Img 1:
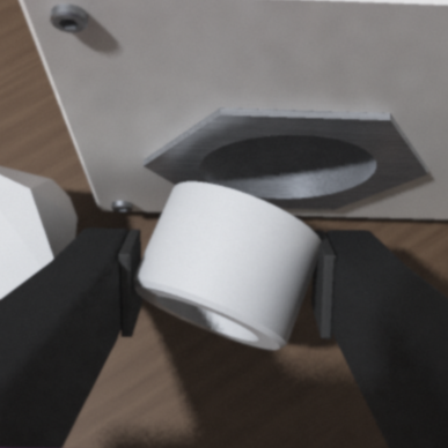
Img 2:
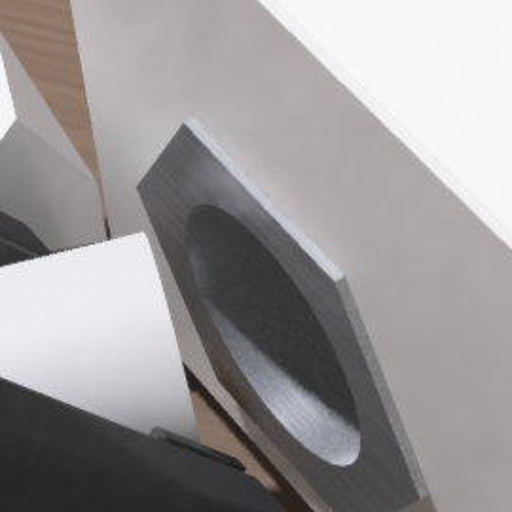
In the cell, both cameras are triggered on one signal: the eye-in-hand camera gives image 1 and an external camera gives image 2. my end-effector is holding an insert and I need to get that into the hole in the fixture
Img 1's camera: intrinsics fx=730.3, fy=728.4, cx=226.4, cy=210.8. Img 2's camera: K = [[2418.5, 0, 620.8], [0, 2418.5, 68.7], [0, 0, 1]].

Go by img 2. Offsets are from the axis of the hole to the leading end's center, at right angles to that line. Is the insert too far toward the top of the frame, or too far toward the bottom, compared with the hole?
Too far toward the top

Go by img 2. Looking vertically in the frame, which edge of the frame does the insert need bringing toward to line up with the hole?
The bottom edge

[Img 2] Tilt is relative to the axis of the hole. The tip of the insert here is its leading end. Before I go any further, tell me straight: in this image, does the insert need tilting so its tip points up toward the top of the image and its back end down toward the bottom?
Yes

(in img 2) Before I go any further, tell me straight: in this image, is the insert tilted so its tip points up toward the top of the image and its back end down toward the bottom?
No

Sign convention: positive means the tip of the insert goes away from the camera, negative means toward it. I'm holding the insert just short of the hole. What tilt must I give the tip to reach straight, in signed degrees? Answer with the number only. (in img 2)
13

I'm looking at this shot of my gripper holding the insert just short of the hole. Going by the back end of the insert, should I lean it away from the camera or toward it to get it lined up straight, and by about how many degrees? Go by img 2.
Toward the camera, 13°

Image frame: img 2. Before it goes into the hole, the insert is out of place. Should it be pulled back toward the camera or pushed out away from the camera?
Pulled back

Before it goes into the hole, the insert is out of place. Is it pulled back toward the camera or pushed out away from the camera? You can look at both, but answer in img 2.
Pushed out
